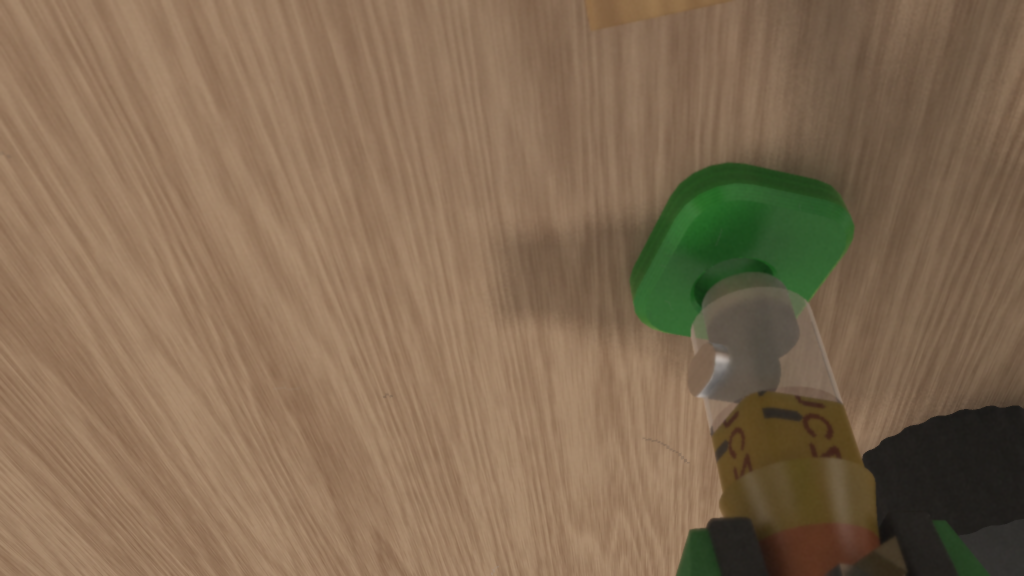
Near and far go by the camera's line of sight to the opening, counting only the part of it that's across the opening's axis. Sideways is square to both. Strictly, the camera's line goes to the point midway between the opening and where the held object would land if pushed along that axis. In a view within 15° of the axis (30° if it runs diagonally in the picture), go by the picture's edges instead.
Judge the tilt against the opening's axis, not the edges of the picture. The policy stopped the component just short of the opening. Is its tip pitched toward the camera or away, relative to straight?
Its tip is pitched toward the camera.

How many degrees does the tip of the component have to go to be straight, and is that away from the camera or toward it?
2.6°, away from the camera

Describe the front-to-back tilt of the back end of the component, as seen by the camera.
Leaning away from the camera

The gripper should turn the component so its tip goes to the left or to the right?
So the tip goes to the left.

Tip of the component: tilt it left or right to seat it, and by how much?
Left by 2.4°

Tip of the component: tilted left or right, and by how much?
Right by 2.4°

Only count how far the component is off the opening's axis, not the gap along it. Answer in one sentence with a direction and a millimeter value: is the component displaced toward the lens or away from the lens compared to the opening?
It is displaced 6 mm toward the lens.

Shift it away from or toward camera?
Away
